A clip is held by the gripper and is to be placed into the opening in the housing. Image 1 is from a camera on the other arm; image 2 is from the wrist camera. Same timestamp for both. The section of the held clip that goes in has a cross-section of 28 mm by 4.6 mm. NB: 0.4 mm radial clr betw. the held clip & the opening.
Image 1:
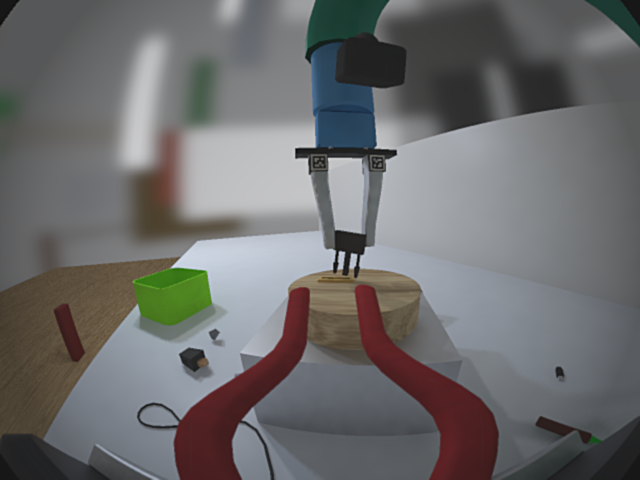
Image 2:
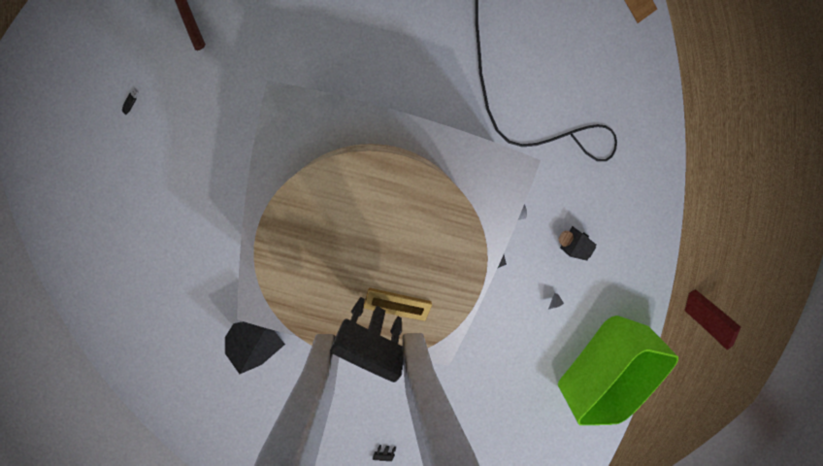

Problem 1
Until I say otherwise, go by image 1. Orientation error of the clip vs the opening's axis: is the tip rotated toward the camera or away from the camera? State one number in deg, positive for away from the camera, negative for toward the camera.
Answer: 3
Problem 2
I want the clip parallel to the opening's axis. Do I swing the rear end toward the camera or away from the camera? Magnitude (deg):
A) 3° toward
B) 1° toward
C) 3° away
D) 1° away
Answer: C
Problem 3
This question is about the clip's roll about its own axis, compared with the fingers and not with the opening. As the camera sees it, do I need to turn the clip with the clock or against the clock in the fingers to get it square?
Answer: against
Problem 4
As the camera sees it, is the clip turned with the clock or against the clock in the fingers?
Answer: with
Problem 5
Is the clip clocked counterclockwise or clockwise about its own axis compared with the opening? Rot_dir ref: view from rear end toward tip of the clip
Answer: clockwise
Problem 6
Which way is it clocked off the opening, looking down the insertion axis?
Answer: Clockwise
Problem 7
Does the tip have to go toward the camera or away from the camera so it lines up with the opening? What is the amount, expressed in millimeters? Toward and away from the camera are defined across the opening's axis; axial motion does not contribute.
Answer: toward, 2.6 mm
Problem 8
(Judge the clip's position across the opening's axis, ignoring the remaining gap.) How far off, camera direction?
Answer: 2.6 mm too far from the camera.
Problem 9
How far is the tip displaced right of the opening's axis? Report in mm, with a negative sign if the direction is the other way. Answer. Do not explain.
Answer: 9.6
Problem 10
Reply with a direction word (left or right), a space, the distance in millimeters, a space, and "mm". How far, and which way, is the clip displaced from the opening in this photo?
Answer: right 9.6 mm
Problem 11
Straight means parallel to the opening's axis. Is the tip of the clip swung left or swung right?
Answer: It's swung left.
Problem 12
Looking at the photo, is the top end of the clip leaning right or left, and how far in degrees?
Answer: Right, 8°
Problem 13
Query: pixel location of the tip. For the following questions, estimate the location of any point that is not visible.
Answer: (345, 275)
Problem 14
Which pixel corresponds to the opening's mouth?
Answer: (335, 278)
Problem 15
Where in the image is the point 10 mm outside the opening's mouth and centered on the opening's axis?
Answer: (335, 268)
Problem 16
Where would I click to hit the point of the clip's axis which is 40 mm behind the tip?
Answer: (350, 236)
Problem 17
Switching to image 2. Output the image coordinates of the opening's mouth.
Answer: (398, 306)
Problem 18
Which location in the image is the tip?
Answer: (379, 310)
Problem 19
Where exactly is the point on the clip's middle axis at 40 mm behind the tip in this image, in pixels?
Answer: (367, 358)
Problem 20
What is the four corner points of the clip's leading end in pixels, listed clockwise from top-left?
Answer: (360, 296), (402, 317), (398, 323), (356, 302)
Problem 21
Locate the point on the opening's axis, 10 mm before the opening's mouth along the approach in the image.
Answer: (398, 317)
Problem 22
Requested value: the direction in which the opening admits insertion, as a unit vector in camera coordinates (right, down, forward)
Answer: [-0.05, -0.38, 0.92]
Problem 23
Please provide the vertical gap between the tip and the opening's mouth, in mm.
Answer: 2.0 mm
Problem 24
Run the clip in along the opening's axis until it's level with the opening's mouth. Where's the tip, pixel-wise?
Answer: (379, 308)
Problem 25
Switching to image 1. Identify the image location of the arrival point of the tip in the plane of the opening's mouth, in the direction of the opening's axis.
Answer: (345, 277)
